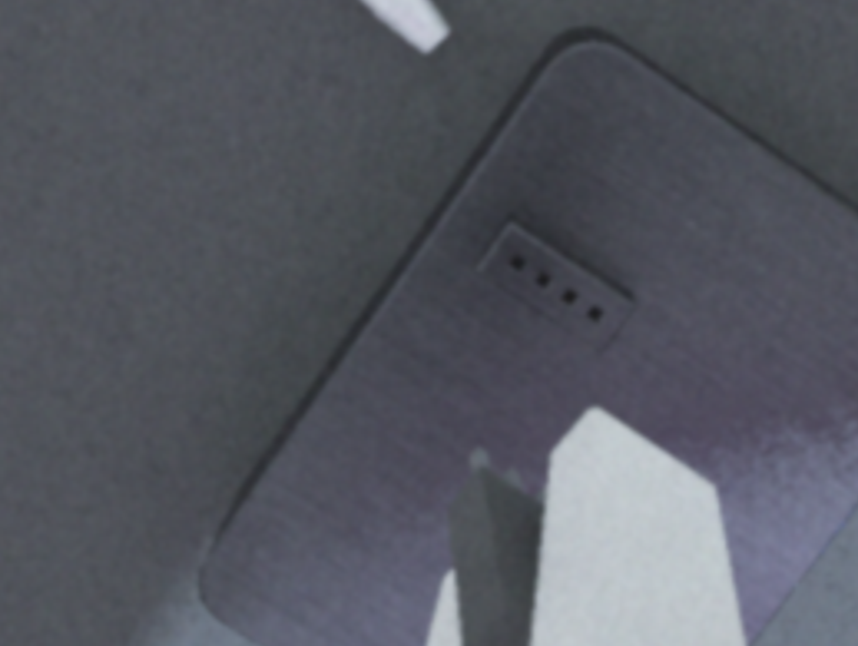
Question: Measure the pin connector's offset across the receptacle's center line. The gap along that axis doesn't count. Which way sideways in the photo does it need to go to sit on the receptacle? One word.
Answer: right
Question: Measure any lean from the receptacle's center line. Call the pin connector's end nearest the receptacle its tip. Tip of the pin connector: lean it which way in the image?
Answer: Right
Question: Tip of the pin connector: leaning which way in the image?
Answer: Left
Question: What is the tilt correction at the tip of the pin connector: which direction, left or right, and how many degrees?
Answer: Right, 6°
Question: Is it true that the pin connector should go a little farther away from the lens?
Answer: No
